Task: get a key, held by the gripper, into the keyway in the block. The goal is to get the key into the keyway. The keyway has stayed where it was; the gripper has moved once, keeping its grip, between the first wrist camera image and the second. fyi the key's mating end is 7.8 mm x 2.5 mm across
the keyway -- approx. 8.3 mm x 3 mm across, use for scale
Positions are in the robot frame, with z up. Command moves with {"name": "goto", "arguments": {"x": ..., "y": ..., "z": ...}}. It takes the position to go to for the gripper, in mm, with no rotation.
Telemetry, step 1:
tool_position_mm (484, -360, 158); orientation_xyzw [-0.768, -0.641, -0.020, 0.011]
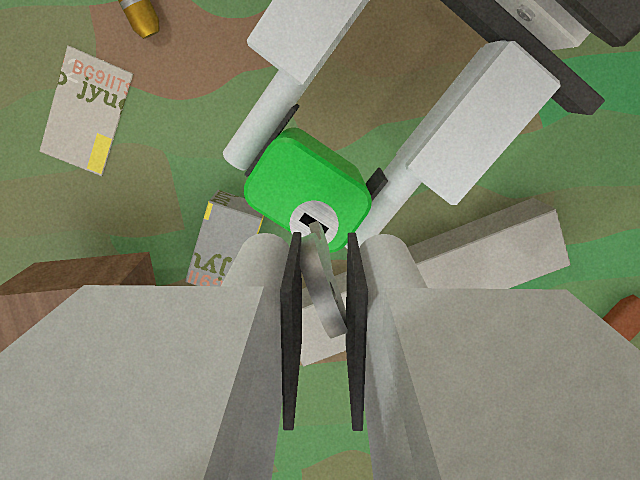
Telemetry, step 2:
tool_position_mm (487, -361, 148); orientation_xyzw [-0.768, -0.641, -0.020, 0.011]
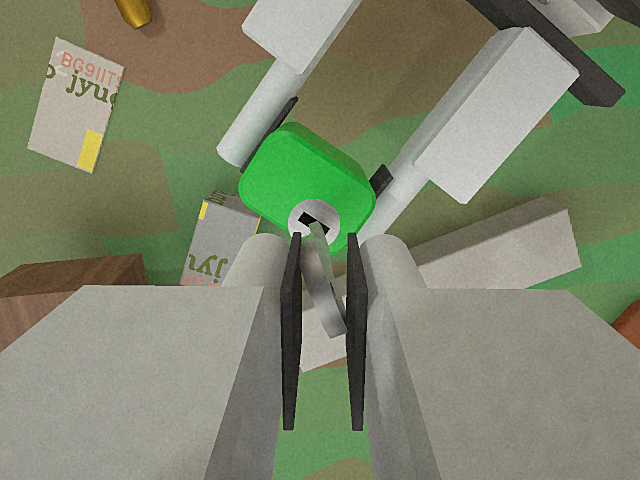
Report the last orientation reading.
[-0.768, -0.641, -0.020, 0.011]
